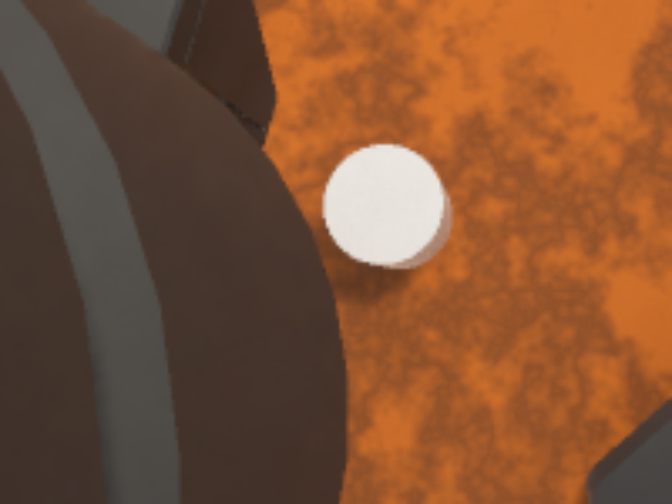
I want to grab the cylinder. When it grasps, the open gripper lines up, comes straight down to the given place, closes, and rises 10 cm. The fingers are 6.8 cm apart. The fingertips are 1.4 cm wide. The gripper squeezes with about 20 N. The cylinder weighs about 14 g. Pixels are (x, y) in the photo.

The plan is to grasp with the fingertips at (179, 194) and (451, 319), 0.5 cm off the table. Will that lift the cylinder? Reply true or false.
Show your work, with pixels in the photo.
Way in: clear.
The fingers overlap it by 2.9 cm from their tips.
They only catch its edge, so the first finger pushes it aside.
Answer: false
